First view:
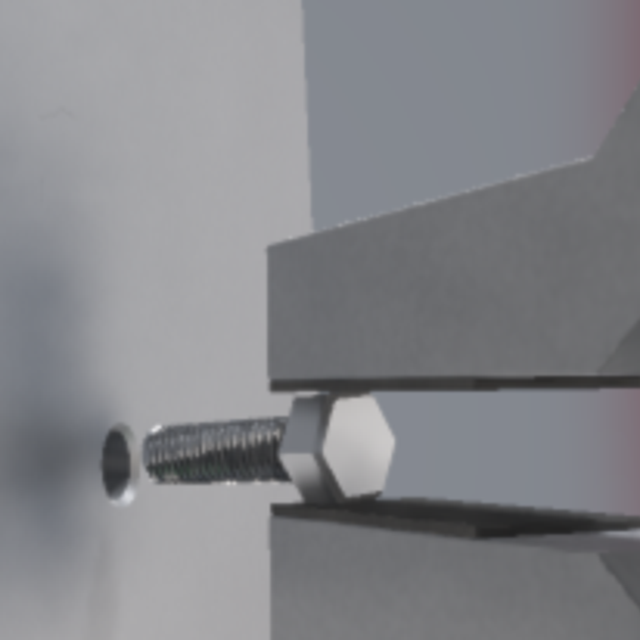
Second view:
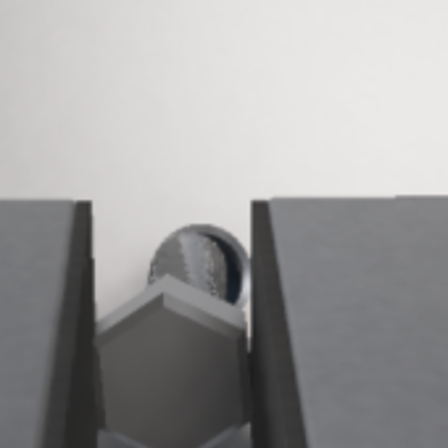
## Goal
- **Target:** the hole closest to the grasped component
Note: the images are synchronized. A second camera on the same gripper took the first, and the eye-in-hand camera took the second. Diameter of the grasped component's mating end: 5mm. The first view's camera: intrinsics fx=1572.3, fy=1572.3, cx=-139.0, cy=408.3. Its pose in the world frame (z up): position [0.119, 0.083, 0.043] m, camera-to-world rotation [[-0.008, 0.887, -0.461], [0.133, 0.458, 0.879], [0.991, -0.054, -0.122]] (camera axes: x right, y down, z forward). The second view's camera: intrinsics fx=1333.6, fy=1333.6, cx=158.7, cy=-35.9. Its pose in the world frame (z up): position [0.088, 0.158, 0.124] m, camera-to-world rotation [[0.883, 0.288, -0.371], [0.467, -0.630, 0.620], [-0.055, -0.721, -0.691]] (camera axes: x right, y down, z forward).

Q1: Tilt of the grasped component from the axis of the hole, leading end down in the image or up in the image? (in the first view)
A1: down
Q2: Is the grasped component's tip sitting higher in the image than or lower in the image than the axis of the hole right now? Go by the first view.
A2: higher
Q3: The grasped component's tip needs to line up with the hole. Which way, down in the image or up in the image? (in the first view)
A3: down
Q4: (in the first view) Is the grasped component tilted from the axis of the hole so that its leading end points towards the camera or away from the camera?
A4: away
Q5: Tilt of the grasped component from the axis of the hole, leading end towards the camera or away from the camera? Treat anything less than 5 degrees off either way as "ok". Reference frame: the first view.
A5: away
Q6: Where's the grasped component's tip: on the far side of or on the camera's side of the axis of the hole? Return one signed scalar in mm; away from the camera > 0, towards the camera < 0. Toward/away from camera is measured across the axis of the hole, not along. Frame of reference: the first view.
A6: 0
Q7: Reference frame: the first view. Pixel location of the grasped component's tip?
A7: (161, 455)
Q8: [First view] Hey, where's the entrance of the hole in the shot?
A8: (121, 465)
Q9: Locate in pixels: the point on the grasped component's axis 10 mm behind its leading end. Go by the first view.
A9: (255, 450)
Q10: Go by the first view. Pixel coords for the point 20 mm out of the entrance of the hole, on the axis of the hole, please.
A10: (364, 466)
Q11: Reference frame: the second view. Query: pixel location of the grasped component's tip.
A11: (189, 269)
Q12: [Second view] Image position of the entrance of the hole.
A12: (201, 276)
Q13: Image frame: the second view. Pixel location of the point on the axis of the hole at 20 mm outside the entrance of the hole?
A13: (204, 249)
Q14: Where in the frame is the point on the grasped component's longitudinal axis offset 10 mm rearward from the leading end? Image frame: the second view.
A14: (181, 320)
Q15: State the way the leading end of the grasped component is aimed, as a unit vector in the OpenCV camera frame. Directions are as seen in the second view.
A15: [0.07, -0.06, 1.00]
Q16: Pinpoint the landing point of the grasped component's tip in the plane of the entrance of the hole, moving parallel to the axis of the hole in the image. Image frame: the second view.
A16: (189, 273)
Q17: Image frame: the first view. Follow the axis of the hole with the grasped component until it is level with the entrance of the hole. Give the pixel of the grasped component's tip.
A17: (122, 455)
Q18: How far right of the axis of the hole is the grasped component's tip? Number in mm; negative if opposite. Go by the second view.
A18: -1
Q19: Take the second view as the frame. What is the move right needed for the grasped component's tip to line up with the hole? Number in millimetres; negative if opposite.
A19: 1
